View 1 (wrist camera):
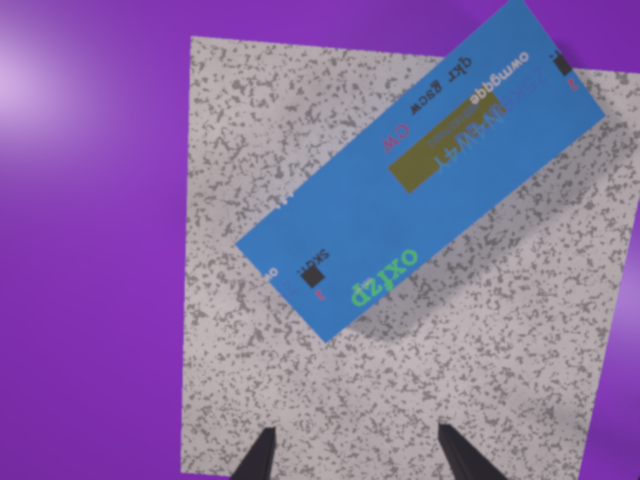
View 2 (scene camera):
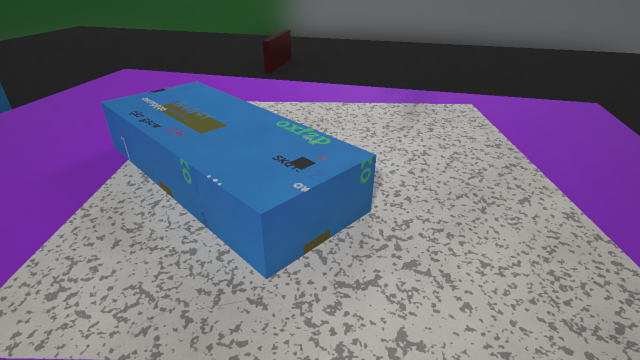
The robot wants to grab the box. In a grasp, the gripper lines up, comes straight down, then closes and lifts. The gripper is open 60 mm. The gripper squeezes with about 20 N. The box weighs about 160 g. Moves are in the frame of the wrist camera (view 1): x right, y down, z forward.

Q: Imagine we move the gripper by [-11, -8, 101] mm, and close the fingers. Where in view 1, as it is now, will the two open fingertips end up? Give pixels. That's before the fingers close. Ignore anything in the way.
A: [278, 338] and [370, 335]

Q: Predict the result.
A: A finger catches its edge, and pushes it aside.

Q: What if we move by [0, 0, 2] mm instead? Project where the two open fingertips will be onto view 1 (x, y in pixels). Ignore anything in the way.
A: [277, 430] and [435, 427]

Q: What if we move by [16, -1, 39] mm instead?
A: [319, 388] and [444, 385]

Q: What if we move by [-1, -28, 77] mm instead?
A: [290, 316] and [392, 313]

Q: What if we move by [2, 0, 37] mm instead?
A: [290, 392] and [417, 389]

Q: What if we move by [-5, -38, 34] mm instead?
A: [273, 312] and [402, 309]

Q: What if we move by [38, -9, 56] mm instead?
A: [361, 359] and [476, 356]
